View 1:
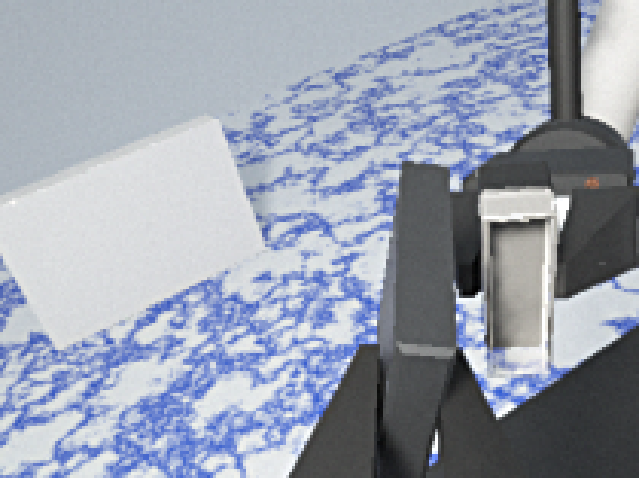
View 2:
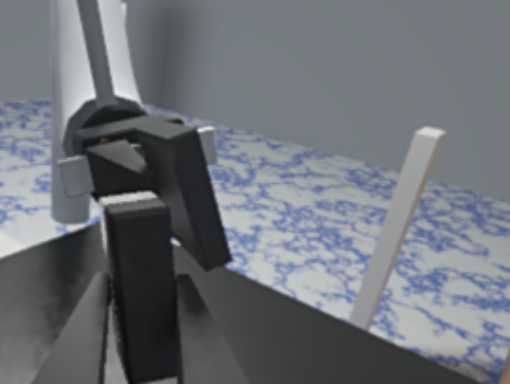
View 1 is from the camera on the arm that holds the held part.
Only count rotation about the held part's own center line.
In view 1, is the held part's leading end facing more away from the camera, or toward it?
away
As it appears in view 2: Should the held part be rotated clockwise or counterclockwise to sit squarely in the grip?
clockwise
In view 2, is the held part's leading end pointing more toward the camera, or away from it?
toward
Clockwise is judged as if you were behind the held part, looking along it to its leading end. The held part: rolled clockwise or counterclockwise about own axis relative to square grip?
clockwise
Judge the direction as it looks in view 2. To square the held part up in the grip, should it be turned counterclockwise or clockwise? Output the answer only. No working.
clockwise
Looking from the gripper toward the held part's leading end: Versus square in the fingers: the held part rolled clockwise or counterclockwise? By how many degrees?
clockwise, 7 degrees
